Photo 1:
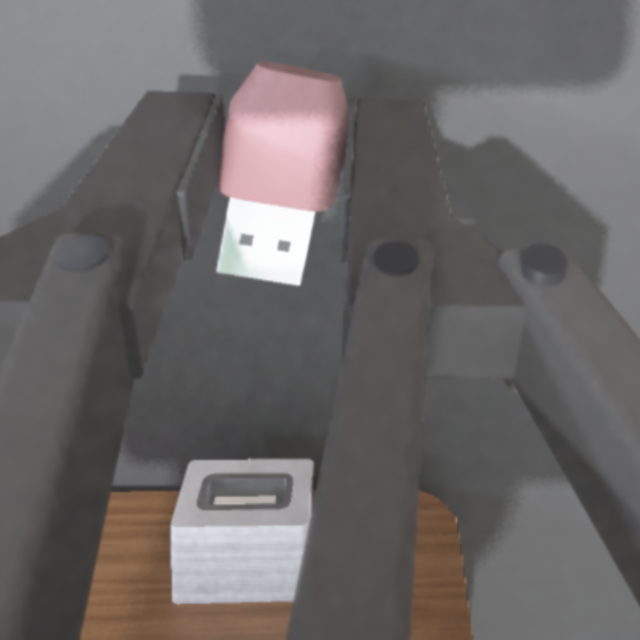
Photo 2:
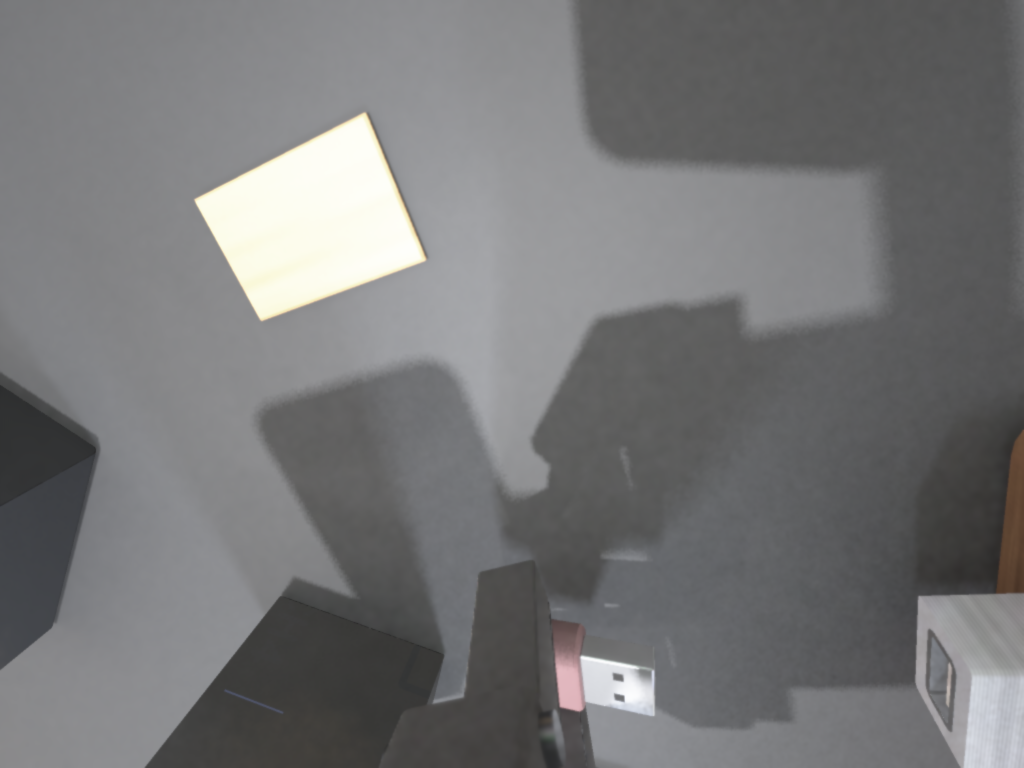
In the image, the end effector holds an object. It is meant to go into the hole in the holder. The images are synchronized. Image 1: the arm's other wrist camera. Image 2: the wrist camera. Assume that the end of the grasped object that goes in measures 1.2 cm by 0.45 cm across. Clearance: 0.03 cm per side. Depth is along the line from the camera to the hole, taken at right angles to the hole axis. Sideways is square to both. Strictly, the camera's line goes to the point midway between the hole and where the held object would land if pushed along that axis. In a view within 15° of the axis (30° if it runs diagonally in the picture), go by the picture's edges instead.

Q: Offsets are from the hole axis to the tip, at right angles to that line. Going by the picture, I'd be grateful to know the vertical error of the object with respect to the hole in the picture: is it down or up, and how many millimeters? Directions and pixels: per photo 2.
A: Down, 1.0 mm

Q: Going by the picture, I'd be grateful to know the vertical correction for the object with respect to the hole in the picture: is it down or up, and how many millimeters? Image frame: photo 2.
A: Up, 1.0 mm

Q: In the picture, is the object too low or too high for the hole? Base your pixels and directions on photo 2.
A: It's too low in the picture.

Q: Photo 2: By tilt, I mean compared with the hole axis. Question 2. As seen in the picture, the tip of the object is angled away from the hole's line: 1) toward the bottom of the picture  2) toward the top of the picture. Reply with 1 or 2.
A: 1

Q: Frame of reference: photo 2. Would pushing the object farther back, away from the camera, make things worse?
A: No

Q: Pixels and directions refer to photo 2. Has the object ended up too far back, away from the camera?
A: No
